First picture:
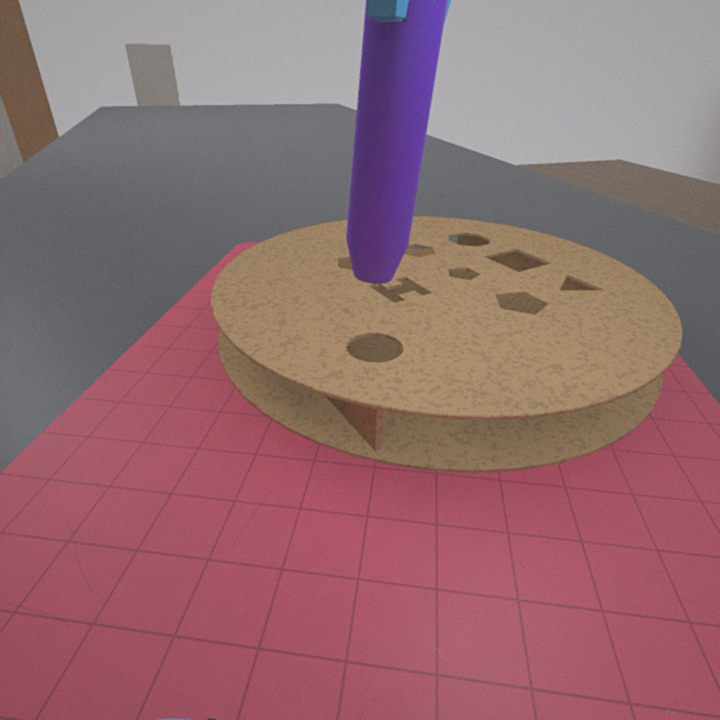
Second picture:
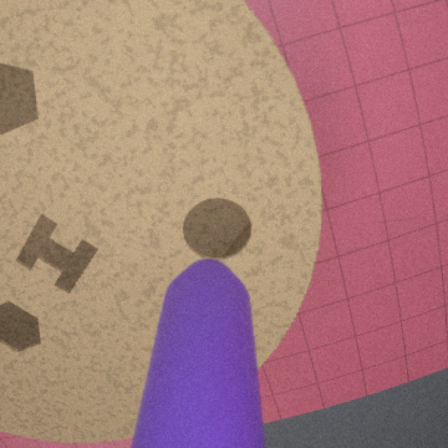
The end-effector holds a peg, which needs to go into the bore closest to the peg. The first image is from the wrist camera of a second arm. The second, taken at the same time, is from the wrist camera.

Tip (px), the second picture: [208, 282]
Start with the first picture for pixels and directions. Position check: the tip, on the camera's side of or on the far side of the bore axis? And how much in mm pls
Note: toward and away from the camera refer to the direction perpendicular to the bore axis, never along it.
4 mm to the far side
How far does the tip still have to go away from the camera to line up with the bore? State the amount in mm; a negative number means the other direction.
-4
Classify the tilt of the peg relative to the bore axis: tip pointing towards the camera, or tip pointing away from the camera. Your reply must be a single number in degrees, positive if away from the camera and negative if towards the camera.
+1
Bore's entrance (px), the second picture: [217, 229]
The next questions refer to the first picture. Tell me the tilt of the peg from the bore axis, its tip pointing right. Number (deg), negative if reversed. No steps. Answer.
-5
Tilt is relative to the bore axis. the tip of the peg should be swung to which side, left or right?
right
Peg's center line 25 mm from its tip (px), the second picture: [205, 326]
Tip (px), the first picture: [373, 275]
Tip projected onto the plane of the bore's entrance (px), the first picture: [371, 342]
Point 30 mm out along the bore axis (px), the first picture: [377, 278]
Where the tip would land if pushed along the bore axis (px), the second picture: [208, 237]
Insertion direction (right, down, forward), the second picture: [0.04, -0.28, 0.96]
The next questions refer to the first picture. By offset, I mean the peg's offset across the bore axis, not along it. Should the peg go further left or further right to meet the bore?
right
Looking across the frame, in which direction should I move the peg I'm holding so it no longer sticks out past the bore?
To the right.
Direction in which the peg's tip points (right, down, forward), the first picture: [-0.10, 0.83, 0.55]
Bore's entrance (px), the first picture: [374, 347]
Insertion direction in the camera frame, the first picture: [-0.01, 0.84, 0.54]
